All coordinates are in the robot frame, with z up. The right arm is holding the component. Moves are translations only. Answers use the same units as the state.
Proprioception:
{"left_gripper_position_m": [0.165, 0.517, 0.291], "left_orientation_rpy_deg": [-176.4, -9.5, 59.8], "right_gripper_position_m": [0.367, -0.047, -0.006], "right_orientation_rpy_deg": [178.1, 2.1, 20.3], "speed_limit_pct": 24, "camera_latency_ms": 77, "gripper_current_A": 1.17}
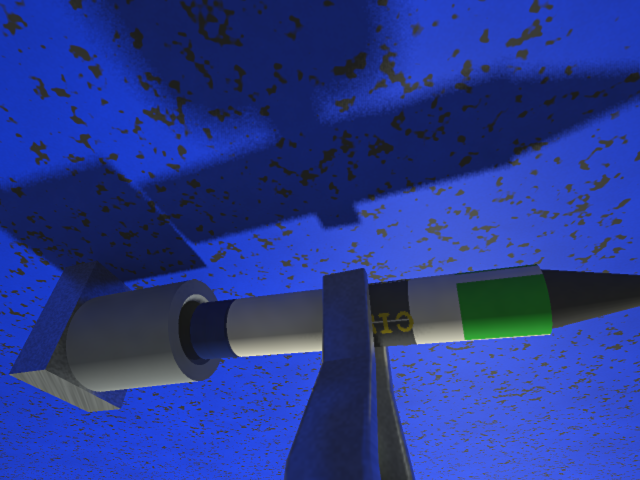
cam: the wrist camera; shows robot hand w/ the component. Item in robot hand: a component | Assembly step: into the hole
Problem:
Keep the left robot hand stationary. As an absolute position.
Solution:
[0.165, 0.517, 0.291]
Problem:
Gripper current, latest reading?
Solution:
1.17 A
